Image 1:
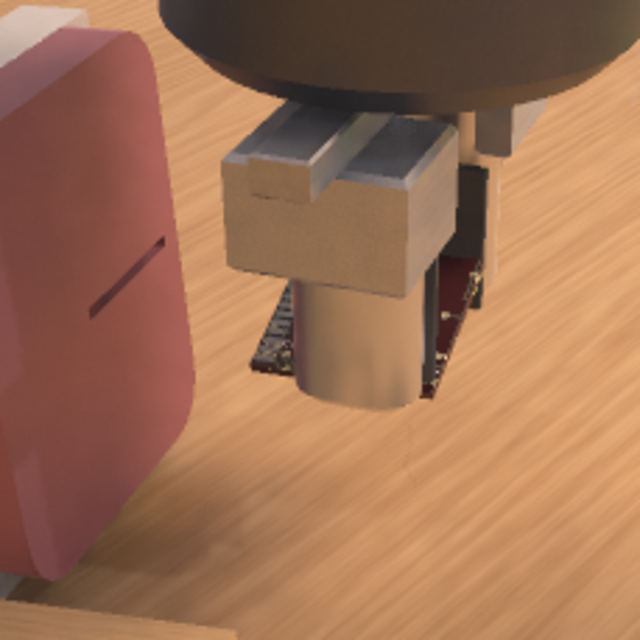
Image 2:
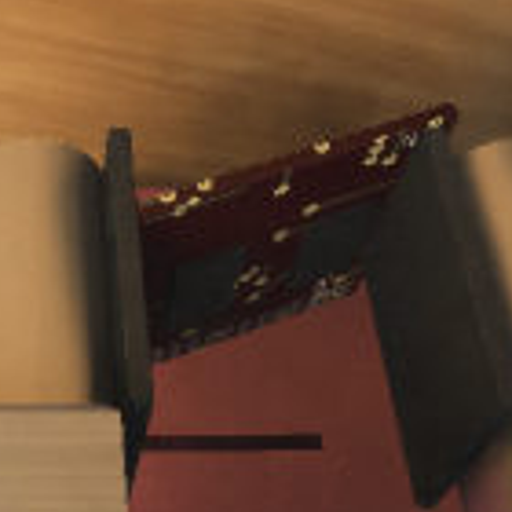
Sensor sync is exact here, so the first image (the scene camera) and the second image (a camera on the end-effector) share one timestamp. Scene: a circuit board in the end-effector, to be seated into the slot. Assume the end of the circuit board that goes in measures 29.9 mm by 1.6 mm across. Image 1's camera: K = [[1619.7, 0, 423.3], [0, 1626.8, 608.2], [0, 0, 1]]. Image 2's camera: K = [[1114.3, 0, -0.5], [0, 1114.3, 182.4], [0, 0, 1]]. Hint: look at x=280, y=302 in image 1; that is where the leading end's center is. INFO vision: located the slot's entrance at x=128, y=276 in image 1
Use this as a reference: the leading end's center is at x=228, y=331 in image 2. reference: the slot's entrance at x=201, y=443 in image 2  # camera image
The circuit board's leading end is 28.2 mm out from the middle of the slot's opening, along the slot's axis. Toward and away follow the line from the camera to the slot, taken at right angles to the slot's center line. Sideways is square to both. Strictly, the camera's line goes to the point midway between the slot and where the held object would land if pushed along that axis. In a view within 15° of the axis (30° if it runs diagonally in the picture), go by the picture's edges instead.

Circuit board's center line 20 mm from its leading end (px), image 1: x=388, y=318
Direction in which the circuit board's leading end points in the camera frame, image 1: [-0.94, -0.18, 0.28]
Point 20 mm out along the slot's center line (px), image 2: x=225, y=381
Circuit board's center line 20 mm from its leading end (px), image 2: x=269, y=235
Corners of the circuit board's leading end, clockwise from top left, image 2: x=97, y=370, x=346, y=282, x=353, y=294, x=103, y=384
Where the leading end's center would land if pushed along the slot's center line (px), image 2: x=194, y=426
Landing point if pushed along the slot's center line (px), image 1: x=131, y=286
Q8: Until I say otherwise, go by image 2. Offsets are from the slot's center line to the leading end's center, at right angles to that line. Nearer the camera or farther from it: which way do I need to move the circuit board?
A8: Nearer the camera.
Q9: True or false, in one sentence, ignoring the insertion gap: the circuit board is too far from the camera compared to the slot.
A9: True, it is too far from the camera.
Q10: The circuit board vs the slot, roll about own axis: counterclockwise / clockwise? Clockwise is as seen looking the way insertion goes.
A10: Counterclockwise
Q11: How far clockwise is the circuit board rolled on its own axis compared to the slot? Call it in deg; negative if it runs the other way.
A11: -21
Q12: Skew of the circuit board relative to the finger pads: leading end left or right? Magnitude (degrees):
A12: 1 degree left
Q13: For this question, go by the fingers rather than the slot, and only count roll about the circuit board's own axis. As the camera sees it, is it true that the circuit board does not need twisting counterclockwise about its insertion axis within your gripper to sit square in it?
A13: Yes
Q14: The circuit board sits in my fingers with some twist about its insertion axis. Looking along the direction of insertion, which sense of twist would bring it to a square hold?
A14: Clockwise
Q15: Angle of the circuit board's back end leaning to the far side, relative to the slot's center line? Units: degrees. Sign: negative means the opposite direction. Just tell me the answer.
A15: 2
